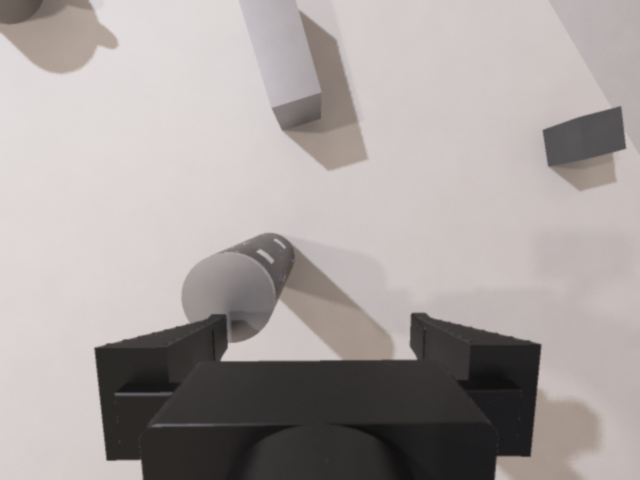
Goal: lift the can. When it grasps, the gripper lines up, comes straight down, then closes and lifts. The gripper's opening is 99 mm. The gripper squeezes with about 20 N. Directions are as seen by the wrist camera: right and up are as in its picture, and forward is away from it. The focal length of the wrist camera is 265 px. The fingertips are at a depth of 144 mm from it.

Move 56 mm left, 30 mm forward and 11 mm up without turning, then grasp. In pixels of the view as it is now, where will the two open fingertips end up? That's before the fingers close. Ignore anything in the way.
(158, 299) and (309, 298)

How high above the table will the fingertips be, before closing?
112 mm

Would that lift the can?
Yes.

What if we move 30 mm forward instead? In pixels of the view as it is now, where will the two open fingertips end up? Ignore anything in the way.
(243, 315) and (394, 314)

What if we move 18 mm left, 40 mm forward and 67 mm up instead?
(221, 215) and (364, 214)

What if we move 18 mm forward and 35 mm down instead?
(237, 378) and (399, 377)

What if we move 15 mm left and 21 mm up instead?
(199, 292) and (381, 291)

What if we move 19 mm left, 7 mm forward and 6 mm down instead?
(198, 337) and (372, 336)

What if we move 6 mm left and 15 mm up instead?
(217, 304) and (399, 303)

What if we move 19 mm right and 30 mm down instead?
(263, 387) and (445, 385)

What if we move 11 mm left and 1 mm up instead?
(208, 329) and (390, 327)
